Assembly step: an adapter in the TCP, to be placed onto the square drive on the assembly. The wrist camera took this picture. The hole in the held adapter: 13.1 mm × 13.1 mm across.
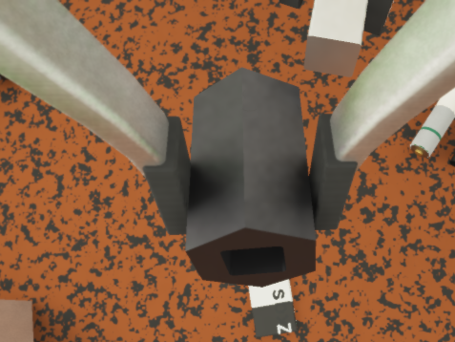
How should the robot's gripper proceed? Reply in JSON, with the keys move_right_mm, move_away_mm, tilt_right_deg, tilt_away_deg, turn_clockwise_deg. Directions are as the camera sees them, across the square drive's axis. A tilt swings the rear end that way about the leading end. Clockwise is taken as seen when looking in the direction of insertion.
{"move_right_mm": 17.4, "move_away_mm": -13.9, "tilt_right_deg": -12, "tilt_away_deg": 15, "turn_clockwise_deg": 6}
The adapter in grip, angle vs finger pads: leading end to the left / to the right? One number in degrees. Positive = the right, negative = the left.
0
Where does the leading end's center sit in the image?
[250, 113]
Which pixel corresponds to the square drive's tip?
[330, 57]
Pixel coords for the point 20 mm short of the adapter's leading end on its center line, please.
[252, 173]
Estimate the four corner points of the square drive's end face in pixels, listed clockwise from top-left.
[307, 35], [361, 44], [351, 77], [303, 69]
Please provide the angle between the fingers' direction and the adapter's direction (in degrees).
90
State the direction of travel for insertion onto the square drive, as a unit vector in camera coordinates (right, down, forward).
[0.18, -0.95, 0.26]
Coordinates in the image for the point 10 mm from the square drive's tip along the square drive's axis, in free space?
[324, 92]
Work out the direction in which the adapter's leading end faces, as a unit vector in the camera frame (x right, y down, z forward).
[-0.06, -0.87, 0.49]
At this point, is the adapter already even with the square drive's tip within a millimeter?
no
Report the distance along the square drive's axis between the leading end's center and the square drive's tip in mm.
11.6 mm
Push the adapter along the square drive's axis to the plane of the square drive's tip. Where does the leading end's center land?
[258, 76]
